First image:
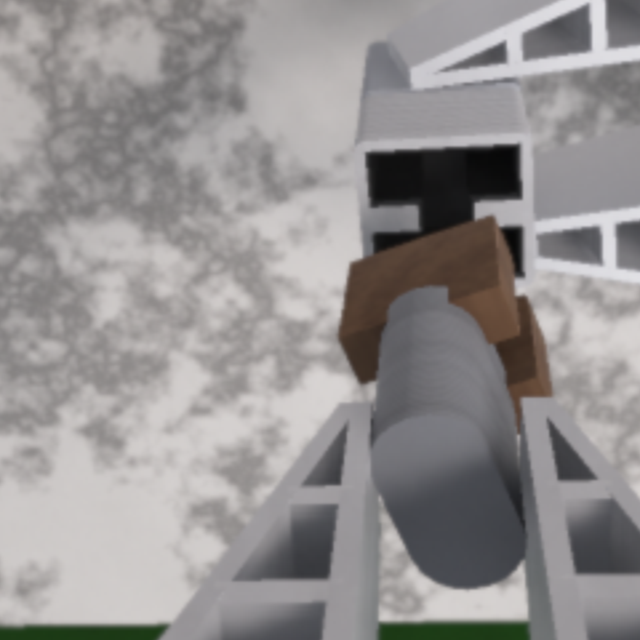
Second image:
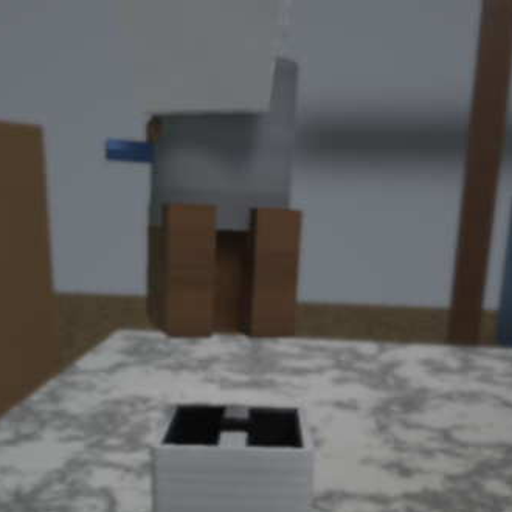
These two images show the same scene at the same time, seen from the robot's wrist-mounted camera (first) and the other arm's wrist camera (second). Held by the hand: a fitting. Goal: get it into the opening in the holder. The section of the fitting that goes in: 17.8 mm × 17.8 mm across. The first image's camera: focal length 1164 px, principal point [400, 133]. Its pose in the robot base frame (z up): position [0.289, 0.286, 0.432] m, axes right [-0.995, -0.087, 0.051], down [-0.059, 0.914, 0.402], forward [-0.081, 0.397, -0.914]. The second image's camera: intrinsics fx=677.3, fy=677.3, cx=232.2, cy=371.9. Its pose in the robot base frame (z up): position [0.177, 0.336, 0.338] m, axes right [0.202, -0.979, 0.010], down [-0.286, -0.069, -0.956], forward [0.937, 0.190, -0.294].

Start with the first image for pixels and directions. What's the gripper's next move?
Turn the fitting 17.9° clockwise, as seen from its rear end. Move the fitting 3 mm closer to the camera. Then guide it straight in.
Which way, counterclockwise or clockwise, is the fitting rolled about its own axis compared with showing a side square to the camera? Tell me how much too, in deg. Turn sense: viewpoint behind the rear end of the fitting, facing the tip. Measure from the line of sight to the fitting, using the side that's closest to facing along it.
20.9° counterclockwise
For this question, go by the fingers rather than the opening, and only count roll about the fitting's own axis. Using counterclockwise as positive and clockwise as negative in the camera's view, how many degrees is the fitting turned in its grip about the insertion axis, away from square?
+19.5°
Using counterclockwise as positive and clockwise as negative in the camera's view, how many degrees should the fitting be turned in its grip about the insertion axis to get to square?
-19.5°
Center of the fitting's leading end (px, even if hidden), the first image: [448, 297]
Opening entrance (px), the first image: [446, 216]
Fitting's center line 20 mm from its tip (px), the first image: [448, 397]
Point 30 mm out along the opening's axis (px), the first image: [451, 351]
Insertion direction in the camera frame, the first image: [0.02, -0.41, 0.91]
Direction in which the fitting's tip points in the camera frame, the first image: [0.04, -0.38, 0.92]
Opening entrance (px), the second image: [235, 424]
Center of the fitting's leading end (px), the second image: [215, 328]
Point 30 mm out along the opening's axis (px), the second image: [237, 220]
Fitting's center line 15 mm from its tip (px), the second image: [219, 223]
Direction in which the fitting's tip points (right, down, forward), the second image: [-0.05, 0.98, 0.21]
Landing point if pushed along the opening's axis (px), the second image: [215, 423]
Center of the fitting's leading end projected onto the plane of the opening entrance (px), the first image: [446, 237]
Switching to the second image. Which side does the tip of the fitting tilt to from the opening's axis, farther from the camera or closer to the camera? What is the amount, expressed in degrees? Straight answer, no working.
0.9° closer
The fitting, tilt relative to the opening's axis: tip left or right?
Left
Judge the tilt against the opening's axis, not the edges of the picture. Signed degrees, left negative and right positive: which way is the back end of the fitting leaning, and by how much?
+2.0°
